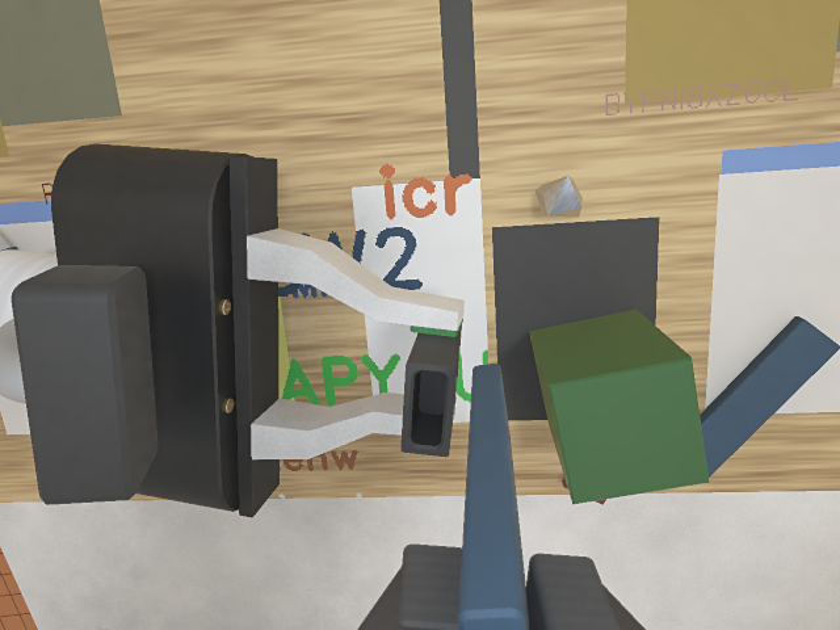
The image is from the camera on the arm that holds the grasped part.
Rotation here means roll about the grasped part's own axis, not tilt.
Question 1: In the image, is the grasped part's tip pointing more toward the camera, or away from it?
Away
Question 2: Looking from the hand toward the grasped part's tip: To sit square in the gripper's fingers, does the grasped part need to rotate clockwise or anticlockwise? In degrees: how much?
Clockwise, 13 degrees
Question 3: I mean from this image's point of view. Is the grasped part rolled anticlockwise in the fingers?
Yes
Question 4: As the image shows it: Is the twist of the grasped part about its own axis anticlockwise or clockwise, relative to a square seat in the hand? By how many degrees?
Anticlockwise, 13 degrees
